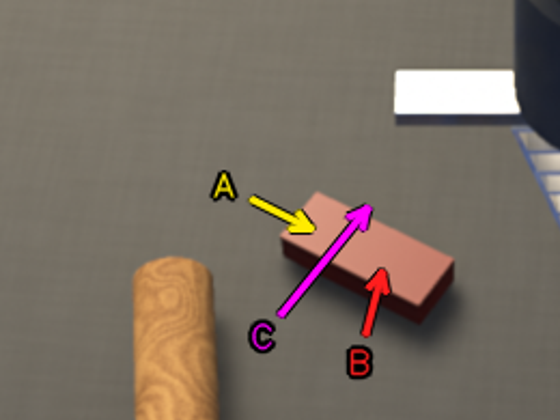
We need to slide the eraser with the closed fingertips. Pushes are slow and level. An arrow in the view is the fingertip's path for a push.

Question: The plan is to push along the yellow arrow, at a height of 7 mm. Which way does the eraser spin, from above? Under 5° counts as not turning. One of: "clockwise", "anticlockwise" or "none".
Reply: none

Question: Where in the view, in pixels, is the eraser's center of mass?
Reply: [367, 257]

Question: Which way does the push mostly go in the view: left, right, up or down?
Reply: right

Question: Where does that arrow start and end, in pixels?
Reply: From [252, 199] to [310, 228]
